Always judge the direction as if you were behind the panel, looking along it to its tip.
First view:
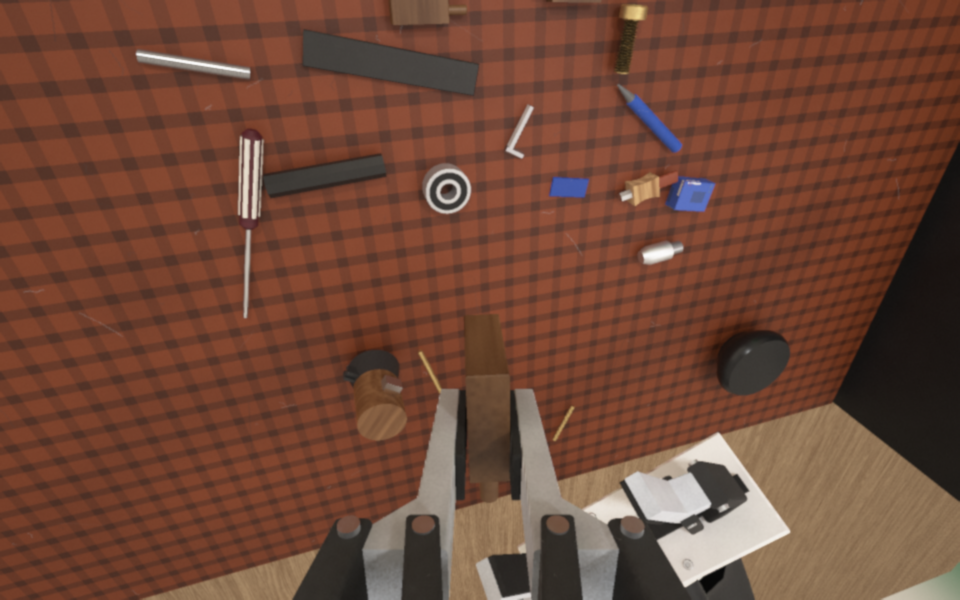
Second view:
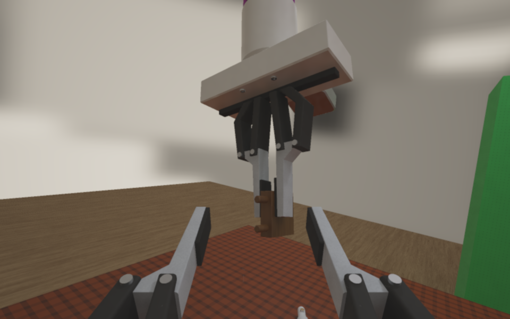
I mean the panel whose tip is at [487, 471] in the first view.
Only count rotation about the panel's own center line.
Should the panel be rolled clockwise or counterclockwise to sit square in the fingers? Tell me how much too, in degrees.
Clockwise, 3°

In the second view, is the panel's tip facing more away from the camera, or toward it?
Toward
